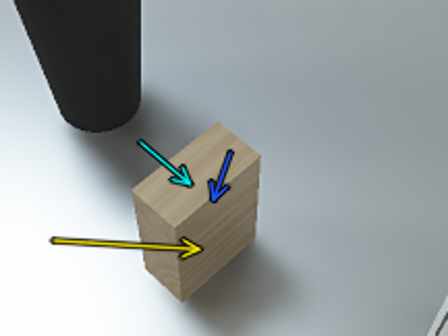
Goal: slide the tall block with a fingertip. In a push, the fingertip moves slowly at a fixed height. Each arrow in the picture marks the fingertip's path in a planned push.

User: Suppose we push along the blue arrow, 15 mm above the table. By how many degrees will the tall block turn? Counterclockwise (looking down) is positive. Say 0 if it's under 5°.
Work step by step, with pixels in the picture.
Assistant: The push goes from (230, 152) to (213, 199).
In the picture, it goes mostly down.
The center of mass is at (199, 215). Projected to the push's height, it's at (200, 236).
The push's line passes through the center of mass.
Pushing down, through the center of mass, slides it with almost no turn.
Answer: 0
